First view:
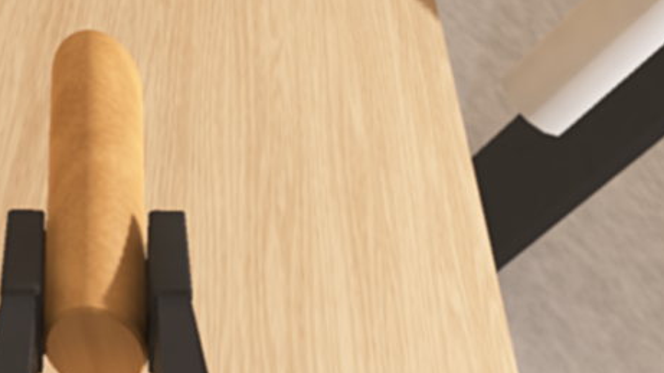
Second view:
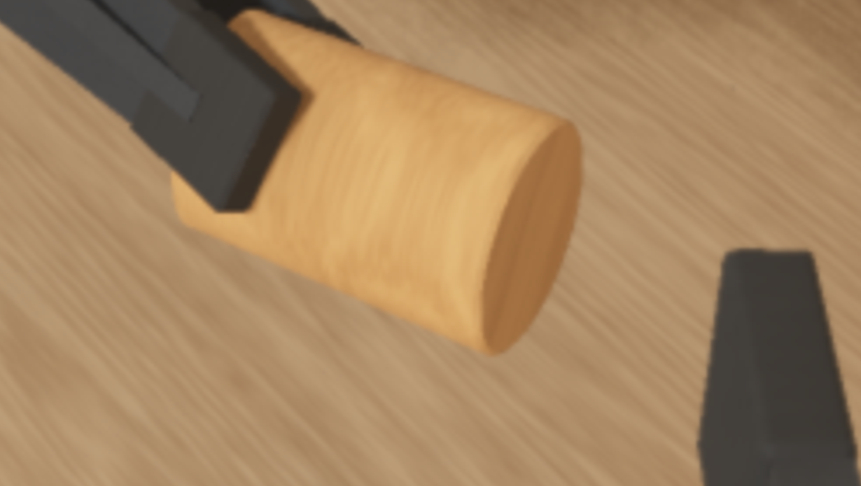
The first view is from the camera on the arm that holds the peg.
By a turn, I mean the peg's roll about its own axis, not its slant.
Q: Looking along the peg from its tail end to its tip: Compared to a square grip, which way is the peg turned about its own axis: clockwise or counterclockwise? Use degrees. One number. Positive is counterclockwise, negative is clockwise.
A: 8

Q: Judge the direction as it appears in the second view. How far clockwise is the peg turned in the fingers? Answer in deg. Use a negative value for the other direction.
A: 8

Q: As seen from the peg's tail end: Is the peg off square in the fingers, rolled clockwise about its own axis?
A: no

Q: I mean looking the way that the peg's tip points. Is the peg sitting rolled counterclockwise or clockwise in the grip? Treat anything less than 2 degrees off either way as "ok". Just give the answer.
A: counterclockwise
